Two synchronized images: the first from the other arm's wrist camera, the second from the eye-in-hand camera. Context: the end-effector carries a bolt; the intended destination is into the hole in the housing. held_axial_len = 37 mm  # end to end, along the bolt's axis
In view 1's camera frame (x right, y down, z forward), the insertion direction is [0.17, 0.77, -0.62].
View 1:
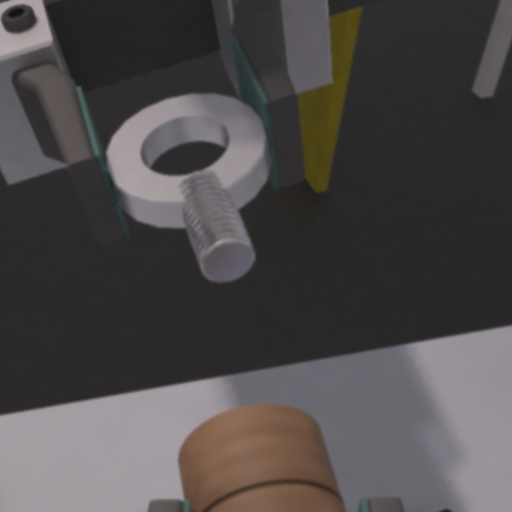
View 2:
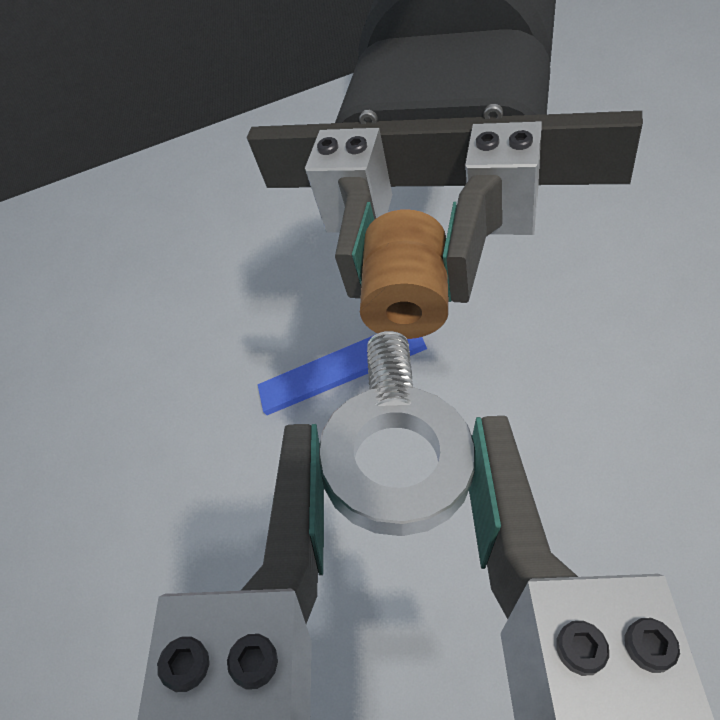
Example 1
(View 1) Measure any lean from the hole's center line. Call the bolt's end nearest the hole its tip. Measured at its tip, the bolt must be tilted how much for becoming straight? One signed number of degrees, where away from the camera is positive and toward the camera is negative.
-5°
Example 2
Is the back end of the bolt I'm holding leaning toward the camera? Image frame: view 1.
Yes.
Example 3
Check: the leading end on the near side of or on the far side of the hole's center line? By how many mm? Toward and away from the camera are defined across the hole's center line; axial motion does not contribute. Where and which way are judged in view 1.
Near side, 16 mm
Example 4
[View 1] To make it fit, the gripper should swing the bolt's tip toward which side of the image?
Left
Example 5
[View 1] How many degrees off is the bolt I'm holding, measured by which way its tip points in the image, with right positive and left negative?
5°
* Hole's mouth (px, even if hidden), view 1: (250, 451)
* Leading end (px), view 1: (228, 262)
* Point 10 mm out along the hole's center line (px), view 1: (238, 397)
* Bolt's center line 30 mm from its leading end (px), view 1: (178, 134)
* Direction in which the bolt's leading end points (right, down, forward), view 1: [0.26, 0.79, -0.55]
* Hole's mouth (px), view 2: (403, 313)
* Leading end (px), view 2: (387, 344)
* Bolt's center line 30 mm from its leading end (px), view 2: (399, 489)
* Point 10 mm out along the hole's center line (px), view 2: (403, 348)
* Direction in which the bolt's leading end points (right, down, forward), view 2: [-0.03, -0.78, 0.63]
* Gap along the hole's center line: 20 mm
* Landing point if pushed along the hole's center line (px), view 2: (390, 263)
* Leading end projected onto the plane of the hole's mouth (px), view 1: (256, 370)
